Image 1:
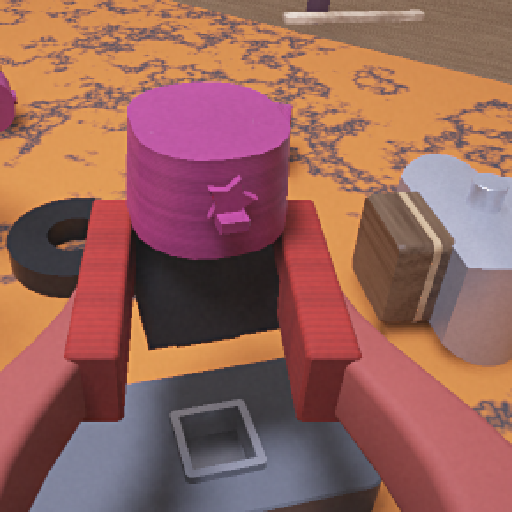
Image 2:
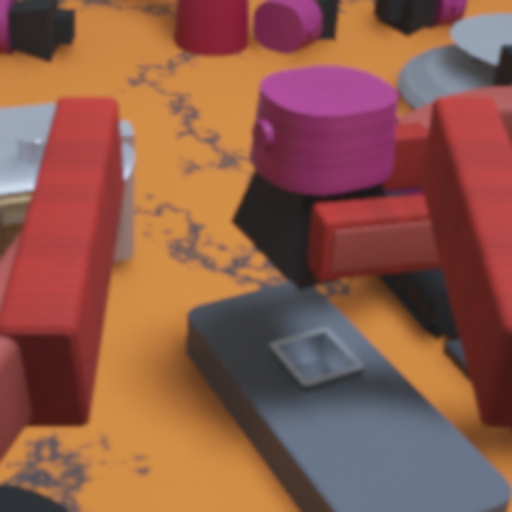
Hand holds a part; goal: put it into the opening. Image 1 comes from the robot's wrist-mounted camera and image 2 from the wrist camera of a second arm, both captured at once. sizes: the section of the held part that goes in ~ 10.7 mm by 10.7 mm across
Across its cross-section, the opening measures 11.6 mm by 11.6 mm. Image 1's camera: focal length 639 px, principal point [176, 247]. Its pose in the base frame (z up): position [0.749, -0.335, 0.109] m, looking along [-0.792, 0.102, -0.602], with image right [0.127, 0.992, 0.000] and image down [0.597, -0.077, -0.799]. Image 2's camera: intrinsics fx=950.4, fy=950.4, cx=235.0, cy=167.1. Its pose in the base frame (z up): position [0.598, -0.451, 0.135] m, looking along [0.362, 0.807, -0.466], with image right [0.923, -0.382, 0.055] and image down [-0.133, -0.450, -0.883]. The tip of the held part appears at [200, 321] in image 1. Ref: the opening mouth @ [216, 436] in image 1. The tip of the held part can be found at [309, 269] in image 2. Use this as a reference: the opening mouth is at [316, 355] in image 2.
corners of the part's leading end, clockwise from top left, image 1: [163, 305], [221, 296], [238, 337], [176, 347]
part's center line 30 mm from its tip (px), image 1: [205, 161]
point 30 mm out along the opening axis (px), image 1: [224, 314]
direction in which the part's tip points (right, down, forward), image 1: [0.00, 0.80, 0.60]
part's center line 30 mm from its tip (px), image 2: [324, 124]
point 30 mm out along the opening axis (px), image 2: [331, 229]
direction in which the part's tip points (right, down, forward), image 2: [-0.06, 0.88, 0.47]
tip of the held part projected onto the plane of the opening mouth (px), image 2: [298, 369]
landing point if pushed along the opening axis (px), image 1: [197, 413]

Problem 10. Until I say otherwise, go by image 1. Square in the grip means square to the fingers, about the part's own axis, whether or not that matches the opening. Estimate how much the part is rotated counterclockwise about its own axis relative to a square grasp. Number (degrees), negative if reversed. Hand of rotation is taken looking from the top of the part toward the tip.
12

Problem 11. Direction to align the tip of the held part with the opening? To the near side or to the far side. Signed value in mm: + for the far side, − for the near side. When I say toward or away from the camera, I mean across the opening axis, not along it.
-4.8

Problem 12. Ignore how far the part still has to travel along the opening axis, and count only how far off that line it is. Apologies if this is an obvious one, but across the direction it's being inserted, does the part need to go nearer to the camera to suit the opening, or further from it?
nearer

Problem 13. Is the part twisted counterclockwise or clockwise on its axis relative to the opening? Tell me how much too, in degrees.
0 degrees

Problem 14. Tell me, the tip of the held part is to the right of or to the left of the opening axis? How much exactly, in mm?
left, 3.8 mm
